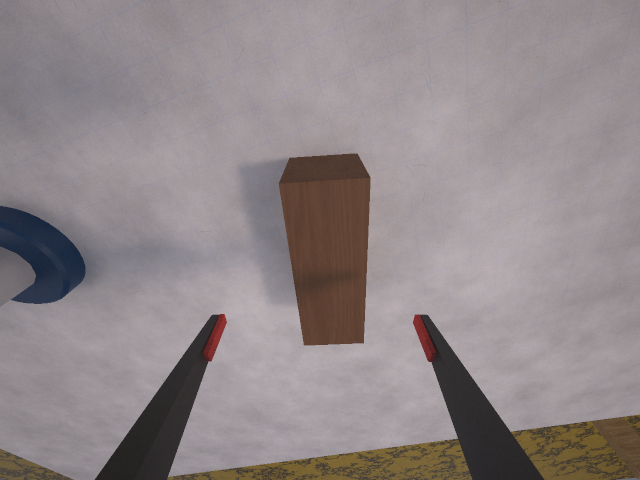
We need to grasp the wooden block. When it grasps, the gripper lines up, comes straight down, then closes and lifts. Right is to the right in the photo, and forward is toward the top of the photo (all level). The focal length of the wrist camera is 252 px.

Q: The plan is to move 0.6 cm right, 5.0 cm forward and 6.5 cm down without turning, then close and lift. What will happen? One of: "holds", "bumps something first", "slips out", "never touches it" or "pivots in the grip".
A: holds
